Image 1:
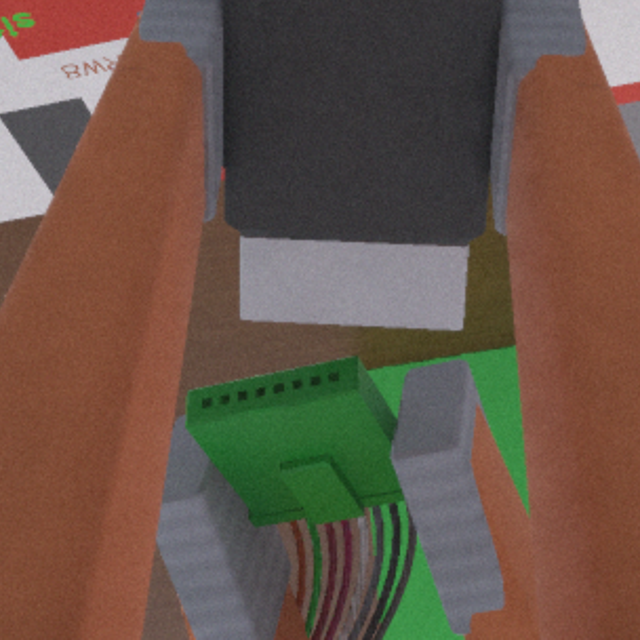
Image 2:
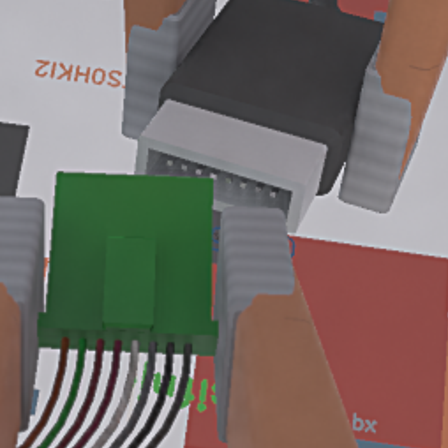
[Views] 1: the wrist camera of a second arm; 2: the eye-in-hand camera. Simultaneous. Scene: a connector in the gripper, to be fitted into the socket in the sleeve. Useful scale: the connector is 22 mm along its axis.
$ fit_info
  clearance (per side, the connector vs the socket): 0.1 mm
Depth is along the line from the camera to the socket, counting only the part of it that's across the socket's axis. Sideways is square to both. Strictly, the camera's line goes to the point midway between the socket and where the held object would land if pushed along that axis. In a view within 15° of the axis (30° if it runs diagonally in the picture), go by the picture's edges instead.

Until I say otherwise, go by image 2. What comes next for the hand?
Tilt the connector's back end 26° to the left and 12° toward the viewer, pivoting on its leading end. Move the connector 0.0087 m to the right. Then slide it straight in.
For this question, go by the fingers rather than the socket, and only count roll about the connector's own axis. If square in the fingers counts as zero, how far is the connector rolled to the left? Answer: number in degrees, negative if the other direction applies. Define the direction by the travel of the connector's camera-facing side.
0
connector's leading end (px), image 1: [269, 390]
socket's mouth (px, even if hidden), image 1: [351, 302]
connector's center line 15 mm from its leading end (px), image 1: [319, 461]
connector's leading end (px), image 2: [134, 183]
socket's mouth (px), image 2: [217, 184]
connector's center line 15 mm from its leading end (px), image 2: [129, 288]
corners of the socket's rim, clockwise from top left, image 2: [148, 148], [292, 191], [286, 221], [144, 178]
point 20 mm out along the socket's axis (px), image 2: [161, 273]
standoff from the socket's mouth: 0.0092 m
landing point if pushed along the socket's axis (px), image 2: [160, 146]
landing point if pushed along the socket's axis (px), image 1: [270, 316]
